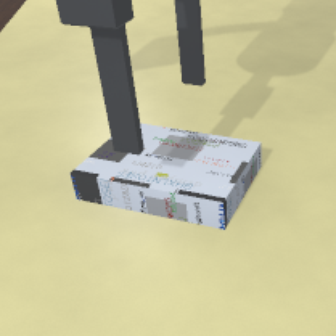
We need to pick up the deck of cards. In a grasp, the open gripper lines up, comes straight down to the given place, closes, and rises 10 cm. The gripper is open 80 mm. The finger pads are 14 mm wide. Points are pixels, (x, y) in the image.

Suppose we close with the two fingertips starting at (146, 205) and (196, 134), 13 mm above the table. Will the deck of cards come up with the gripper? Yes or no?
Yes
